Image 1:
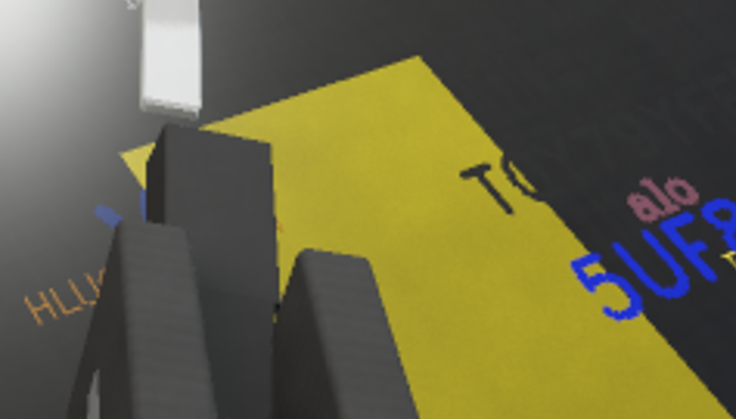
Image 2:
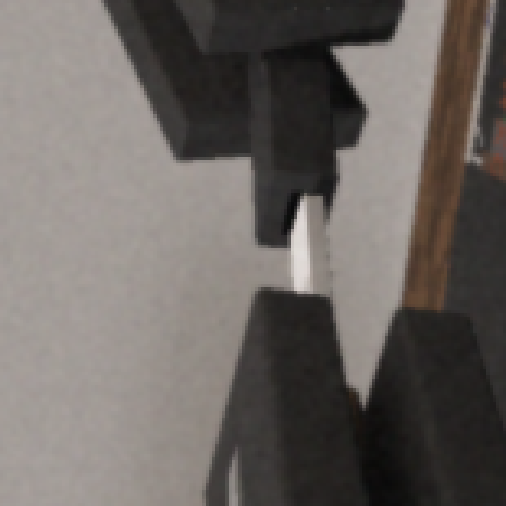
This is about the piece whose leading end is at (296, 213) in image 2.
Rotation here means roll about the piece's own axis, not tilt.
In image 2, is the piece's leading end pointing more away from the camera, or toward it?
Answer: Toward
